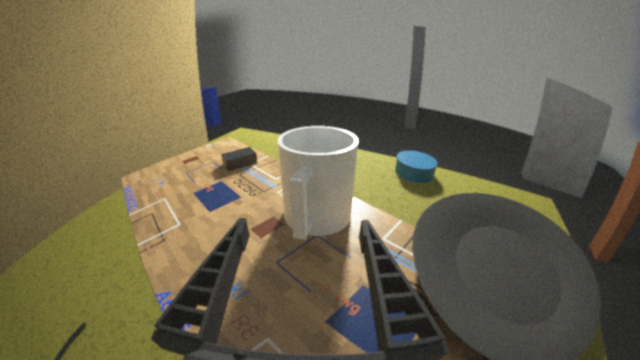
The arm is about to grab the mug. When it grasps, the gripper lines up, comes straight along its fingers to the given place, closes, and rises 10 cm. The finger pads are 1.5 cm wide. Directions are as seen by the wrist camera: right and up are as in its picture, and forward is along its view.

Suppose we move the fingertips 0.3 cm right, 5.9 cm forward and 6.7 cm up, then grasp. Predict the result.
The fingers miss it, and close on air.

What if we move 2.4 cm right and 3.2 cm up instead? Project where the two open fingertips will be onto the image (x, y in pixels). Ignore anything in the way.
(285, 175) and (398, 176)

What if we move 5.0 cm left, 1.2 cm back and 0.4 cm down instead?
(171, 231) and (274, 239)

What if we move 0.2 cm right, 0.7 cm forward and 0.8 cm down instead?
(255, 237) and (361, 238)

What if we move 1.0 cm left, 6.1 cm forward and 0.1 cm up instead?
(257, 211) and (336, 213)

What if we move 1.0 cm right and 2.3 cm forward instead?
(270, 221) and (368, 222)

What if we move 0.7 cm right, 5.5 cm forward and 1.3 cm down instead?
(275, 229) and (356, 230)

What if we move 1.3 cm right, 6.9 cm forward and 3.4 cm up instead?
(283, 175) and (361, 175)

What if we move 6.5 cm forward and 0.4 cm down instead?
(269, 217) and (347, 218)
